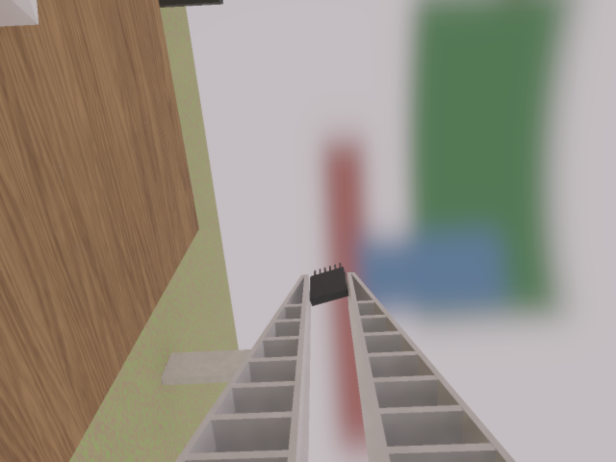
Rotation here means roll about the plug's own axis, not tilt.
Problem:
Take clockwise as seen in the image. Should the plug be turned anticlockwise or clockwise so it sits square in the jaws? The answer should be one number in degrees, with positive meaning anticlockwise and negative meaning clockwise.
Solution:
-15
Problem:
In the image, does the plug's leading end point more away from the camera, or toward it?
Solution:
away
